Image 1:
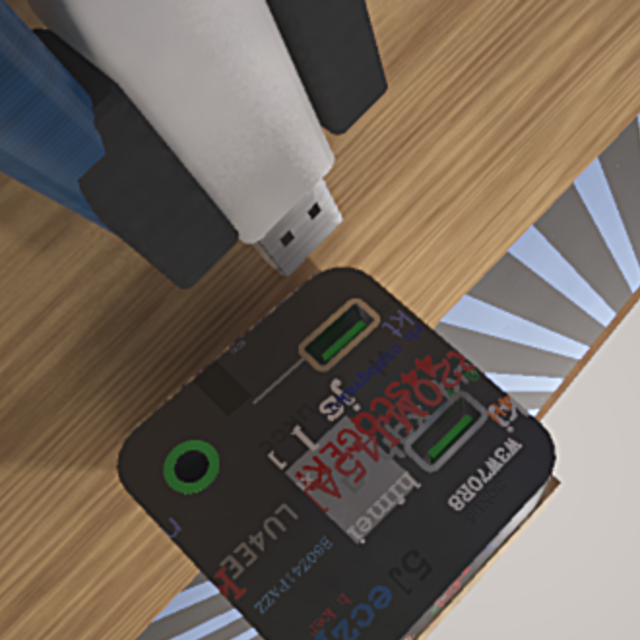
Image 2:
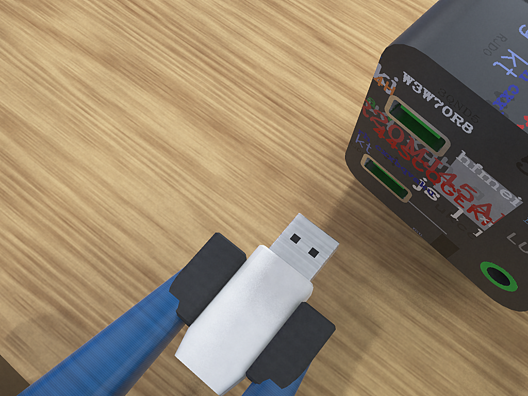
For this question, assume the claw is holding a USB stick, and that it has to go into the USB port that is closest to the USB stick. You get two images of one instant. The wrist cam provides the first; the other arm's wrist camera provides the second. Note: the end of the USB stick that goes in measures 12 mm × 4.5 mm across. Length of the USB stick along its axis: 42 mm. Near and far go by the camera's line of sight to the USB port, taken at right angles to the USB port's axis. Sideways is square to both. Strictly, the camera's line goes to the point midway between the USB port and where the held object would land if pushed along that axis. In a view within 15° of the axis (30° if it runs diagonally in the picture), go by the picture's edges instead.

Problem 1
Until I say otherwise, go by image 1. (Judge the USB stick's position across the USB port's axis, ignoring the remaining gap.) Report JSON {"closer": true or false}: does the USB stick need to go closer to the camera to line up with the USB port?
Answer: {"closer": true}

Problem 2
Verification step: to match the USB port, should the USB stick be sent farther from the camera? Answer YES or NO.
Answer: NO

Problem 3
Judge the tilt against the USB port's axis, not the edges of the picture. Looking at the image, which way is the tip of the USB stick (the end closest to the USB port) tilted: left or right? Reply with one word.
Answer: right

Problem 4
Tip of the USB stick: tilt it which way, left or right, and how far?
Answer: 5° to the left

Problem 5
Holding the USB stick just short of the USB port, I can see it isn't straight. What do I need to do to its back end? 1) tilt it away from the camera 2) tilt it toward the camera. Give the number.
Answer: 1

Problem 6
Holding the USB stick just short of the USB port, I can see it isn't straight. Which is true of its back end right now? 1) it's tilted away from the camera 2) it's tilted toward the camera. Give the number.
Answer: 2

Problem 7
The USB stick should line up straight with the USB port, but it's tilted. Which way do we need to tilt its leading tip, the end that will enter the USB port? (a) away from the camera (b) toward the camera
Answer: b
